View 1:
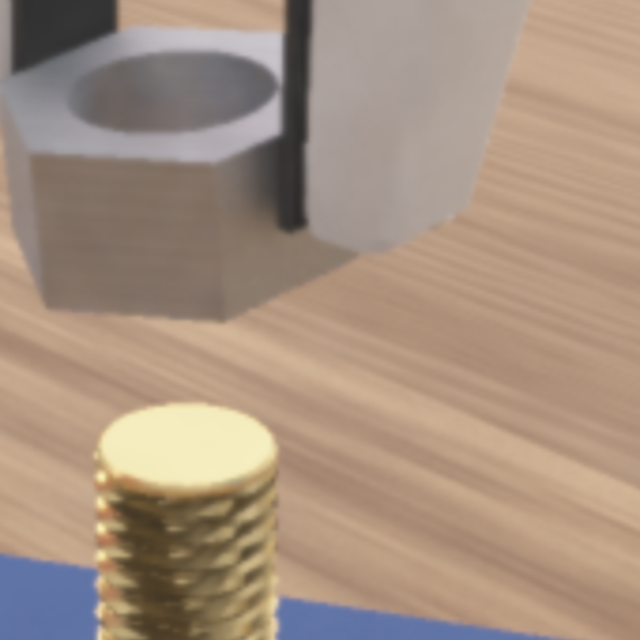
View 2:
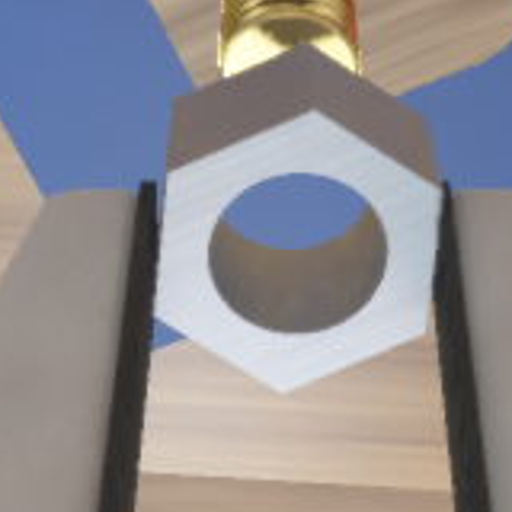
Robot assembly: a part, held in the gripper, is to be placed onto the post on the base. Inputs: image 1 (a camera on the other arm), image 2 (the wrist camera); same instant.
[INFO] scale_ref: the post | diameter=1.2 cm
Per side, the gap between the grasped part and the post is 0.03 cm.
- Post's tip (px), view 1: (185, 443)
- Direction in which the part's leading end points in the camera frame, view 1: [0.08, 0.84, 0.54]
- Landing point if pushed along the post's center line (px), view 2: (290, 75)
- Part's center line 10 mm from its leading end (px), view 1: (171, 94)
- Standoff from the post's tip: 13.5 mm

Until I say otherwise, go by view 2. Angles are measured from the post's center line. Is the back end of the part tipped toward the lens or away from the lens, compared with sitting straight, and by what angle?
Toward the lens, 3°
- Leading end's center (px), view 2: (292, 174)
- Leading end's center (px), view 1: (183, 247)
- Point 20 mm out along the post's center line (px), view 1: (183, 147)

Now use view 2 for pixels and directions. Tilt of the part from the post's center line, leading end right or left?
Left
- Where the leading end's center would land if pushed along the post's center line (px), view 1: (184, 443)
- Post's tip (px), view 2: (289, 75)

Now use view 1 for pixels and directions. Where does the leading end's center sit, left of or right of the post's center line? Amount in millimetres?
Left, 0.1 mm

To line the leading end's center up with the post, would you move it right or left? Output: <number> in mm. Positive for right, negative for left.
0.1
